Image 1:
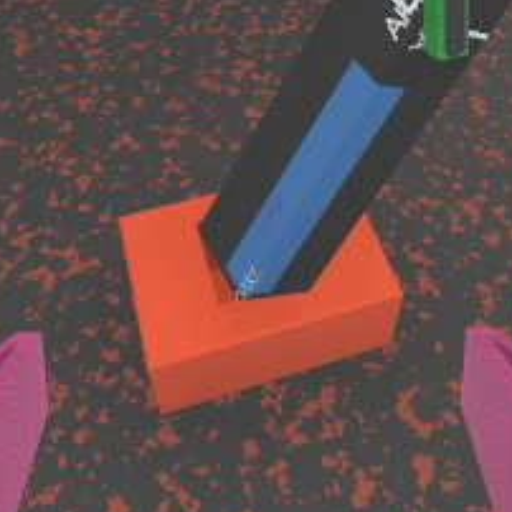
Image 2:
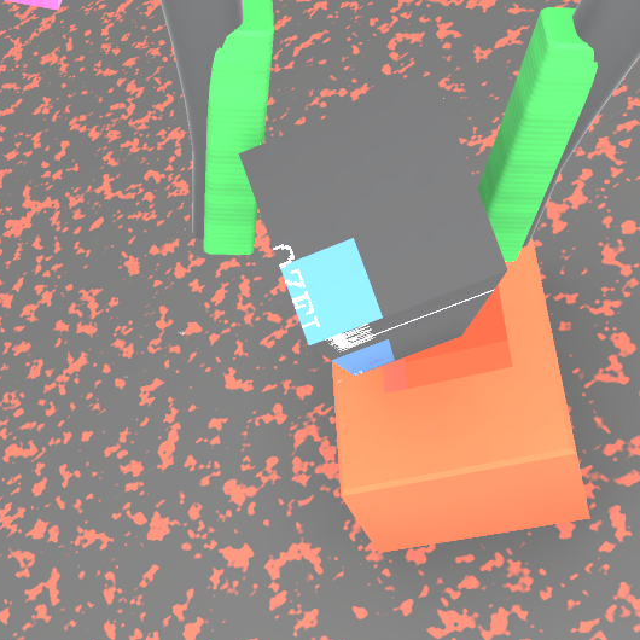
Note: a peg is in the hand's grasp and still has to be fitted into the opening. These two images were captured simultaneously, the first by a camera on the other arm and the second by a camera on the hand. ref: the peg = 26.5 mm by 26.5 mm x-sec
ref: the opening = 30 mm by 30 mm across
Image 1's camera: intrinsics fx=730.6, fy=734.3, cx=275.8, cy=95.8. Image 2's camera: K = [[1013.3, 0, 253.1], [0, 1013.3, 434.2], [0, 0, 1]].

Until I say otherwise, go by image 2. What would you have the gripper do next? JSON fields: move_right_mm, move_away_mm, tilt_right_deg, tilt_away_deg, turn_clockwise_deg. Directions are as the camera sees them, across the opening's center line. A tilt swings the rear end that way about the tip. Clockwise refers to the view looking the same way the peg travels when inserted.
{"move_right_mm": 9.1, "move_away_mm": -4.5, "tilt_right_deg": -2, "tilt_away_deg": 33, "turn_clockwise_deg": 11}

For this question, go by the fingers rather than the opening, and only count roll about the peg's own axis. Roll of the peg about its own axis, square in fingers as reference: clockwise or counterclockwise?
counterclockwise
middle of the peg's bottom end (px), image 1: (253, 260)
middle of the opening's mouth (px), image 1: (252, 249)
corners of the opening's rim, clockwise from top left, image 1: (195, 222), (283, 199), (313, 278), (218, 305)
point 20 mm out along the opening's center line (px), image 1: (251, 213)
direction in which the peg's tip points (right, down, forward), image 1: [-0.46, 0.79, 0.42]
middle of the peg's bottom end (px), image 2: (388, 303)
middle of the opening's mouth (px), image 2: (440, 328)
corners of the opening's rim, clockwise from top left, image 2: (374, 293), (494, 264), (512, 366), (384, 393)
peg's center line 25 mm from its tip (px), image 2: (385, 291)
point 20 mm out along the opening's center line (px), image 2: (422, 278)
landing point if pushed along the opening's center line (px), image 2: (399, 328)
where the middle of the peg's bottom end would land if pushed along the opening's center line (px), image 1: (253, 279)
